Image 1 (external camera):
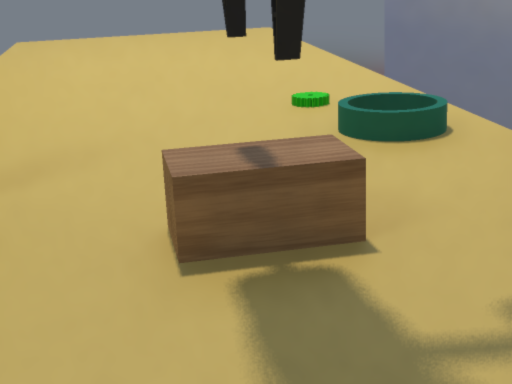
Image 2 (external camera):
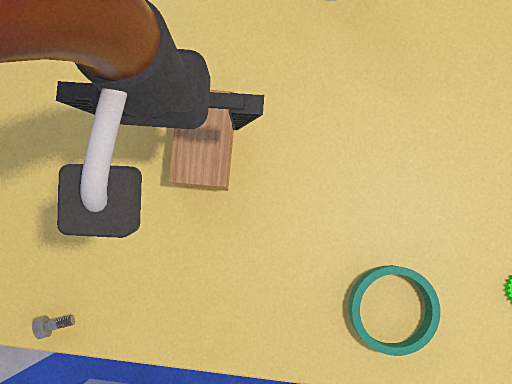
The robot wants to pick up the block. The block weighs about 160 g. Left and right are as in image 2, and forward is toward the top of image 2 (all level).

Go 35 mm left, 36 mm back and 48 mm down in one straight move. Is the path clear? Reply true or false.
true
